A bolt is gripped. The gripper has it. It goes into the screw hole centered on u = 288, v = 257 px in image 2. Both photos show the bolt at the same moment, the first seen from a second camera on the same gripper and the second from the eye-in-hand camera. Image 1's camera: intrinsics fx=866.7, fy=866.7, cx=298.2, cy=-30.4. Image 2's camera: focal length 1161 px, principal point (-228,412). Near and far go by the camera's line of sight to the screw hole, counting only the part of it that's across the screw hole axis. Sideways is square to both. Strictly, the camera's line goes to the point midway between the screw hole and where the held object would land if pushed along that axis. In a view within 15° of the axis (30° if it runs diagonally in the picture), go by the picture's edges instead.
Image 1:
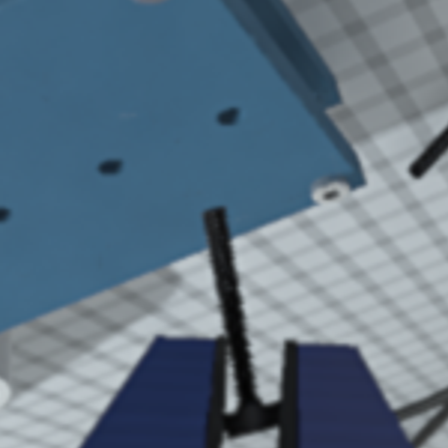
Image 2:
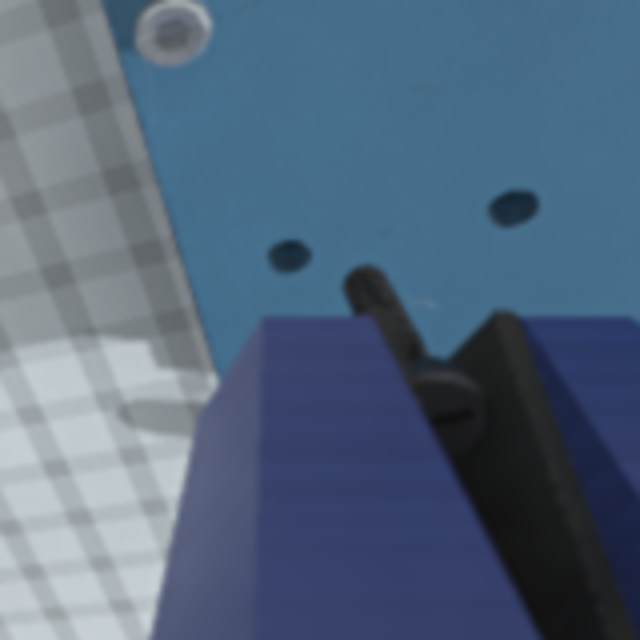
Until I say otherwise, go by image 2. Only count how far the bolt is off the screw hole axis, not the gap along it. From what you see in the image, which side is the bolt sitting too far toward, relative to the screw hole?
The right
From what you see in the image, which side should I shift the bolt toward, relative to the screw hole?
The left
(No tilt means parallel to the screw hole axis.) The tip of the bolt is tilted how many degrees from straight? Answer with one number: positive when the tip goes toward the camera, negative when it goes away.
-17°
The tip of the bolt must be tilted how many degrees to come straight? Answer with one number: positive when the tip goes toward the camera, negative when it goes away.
+17°
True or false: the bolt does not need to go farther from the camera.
False
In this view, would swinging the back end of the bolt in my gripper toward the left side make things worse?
No
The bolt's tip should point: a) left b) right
b
